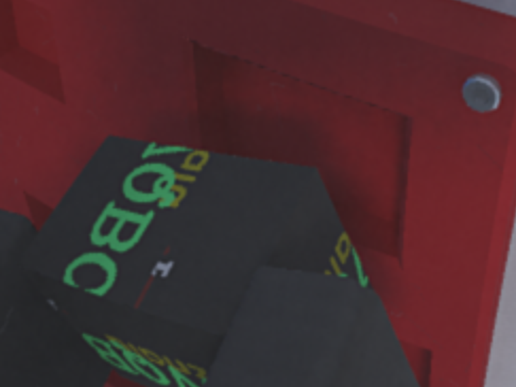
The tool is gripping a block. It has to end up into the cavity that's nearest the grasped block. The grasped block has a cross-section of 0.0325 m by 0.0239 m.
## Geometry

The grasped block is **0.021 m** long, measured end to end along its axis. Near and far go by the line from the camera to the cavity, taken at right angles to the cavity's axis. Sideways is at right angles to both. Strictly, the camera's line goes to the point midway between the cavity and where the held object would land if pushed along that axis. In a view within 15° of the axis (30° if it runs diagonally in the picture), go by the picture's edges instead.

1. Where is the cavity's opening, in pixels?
(288, 159)
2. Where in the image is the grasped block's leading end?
(238, 218)
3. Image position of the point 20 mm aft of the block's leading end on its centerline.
(168, 352)
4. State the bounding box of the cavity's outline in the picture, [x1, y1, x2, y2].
[187, 45, 404, 263]
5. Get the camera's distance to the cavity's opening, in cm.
10.1 cm
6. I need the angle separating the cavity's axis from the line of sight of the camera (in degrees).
48°
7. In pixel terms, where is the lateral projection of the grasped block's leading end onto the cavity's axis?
(239, 217)
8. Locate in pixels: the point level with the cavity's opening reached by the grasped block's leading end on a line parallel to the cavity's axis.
(287, 160)
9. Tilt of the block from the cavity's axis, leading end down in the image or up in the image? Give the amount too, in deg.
Up, 9°
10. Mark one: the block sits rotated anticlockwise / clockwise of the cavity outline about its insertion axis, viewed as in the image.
anticlockwise
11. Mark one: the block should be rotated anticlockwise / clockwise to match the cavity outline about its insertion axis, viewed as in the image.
clockwise
